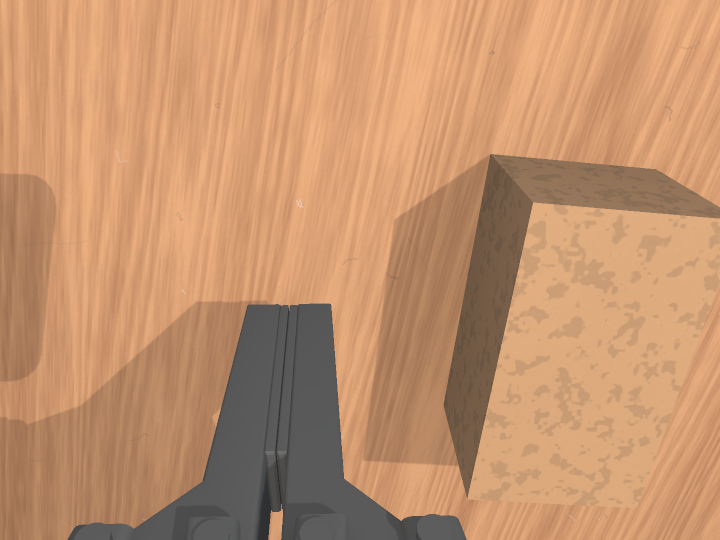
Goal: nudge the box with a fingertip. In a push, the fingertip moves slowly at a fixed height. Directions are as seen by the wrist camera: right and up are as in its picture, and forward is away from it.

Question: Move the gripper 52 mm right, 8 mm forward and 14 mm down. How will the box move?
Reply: It slides, and turns counterclockwise by about 25° (seen from above).

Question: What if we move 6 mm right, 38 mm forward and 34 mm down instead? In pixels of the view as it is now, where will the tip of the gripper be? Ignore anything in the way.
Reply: (329, 448)

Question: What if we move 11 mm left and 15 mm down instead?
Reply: (236, 409)

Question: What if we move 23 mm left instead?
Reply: (177, 333)

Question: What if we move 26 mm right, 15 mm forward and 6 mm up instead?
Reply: (412, 301)
